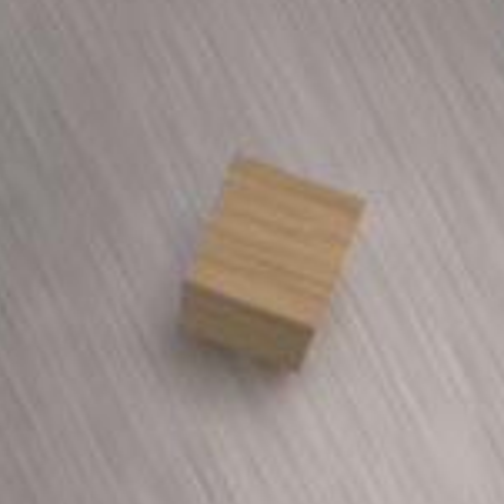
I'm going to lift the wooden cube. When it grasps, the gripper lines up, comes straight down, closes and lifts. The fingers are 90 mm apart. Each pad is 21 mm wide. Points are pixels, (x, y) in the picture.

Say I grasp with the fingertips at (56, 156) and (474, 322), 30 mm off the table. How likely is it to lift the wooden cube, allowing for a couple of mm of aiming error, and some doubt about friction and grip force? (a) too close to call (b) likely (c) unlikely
a
